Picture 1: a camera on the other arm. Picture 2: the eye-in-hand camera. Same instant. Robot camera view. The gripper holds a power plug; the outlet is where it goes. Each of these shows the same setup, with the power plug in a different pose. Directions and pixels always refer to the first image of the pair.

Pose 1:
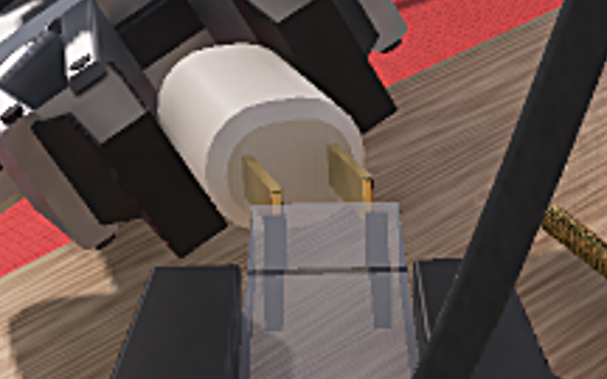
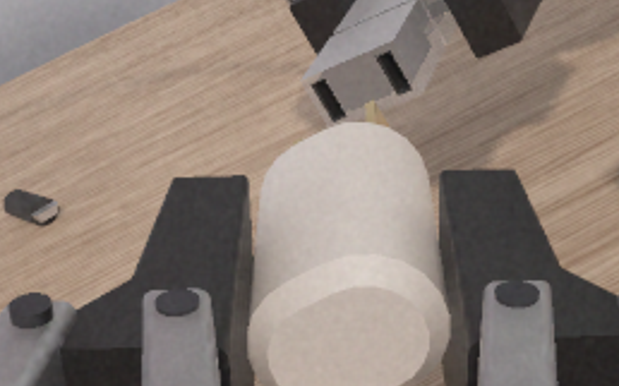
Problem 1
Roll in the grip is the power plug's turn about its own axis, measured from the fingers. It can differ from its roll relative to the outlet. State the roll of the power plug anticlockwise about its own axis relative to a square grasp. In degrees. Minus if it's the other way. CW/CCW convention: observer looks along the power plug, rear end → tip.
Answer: 27.9
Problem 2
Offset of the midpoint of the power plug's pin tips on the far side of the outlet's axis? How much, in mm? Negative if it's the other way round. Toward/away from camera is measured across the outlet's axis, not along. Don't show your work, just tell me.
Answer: 1.7
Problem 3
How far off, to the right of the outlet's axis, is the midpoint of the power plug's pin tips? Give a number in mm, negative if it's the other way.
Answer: -0.1
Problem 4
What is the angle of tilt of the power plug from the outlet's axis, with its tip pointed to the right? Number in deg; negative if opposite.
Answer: 16.0
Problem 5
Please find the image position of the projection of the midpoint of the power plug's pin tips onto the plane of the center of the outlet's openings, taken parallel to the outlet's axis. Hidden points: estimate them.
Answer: [325, 252]
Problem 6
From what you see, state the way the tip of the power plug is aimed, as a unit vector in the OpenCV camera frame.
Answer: [0.29, 0.43, -0.85]

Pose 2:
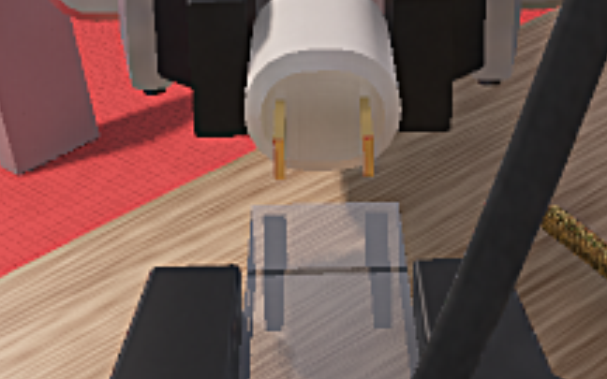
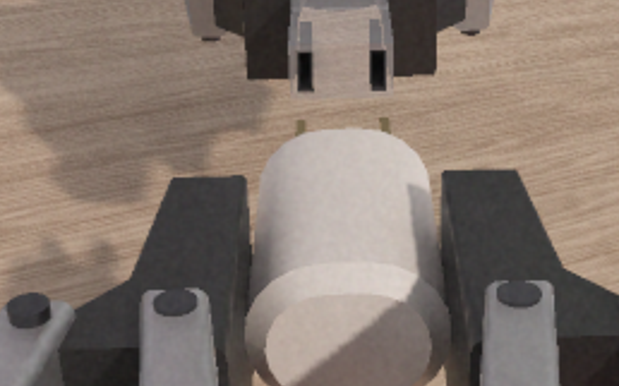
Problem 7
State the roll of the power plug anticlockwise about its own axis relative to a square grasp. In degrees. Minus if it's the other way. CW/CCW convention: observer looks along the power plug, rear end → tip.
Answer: 0.0
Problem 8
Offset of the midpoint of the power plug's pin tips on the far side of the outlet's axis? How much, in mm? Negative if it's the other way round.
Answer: 0.0
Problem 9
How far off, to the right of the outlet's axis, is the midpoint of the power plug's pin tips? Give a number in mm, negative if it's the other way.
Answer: 0.0
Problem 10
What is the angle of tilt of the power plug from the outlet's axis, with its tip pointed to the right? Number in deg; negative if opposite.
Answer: 0.0
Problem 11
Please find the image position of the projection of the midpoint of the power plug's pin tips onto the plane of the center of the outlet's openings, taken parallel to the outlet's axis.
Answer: [326, 240]
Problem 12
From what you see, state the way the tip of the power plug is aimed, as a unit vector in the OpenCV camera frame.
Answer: [0.02, 0.52, -0.85]
